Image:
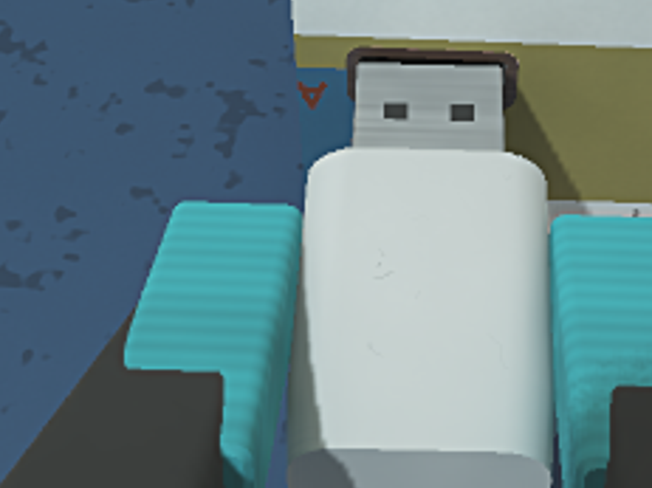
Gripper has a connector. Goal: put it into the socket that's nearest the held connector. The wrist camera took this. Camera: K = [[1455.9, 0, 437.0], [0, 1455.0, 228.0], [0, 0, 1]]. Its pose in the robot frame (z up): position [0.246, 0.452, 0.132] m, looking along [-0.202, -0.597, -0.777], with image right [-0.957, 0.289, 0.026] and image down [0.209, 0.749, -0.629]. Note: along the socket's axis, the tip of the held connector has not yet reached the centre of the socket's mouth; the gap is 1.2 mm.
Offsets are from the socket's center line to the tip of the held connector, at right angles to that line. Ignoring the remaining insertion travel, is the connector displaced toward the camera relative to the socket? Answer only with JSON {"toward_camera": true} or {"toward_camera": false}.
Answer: {"toward_camera": true}
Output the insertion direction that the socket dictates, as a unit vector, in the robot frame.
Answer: [-0.32, -0.95, 0.00]
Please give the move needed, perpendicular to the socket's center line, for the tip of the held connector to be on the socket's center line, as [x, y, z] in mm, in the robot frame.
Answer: [-0.2, 0.1, -0.8]
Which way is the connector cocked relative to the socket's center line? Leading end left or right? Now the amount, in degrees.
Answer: 0.7° left
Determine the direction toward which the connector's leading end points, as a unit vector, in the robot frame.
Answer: [-0.30, -0.95, -0.02]
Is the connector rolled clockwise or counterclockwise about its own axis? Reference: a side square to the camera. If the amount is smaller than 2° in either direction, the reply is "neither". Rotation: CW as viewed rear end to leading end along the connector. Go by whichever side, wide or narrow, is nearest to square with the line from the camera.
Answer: neither
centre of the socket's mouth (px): (432, 79)
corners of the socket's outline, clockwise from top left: (358, 55), (506, 61), (503, 101), (359, 96)
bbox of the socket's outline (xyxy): [358, 55, 506, 101]
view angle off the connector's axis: 44.3°
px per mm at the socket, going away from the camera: 8.4
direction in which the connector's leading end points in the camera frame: [0.02, -0.77, 0.64]
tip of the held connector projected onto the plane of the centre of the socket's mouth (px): (429, 71)
